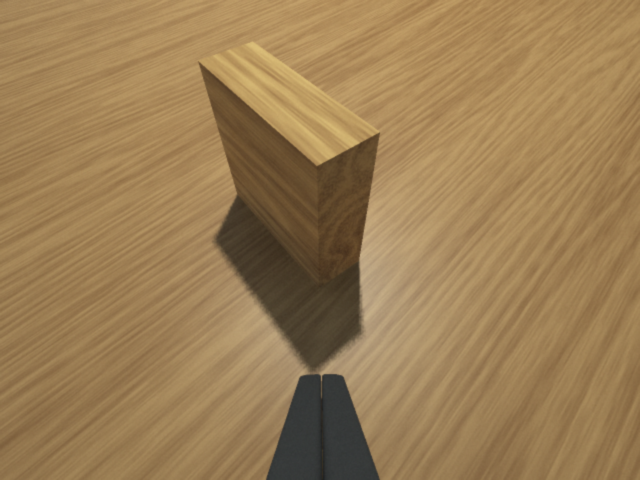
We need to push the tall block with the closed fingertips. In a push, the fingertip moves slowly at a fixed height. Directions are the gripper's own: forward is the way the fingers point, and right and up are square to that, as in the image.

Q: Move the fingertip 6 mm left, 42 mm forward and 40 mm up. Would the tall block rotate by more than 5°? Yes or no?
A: Yes
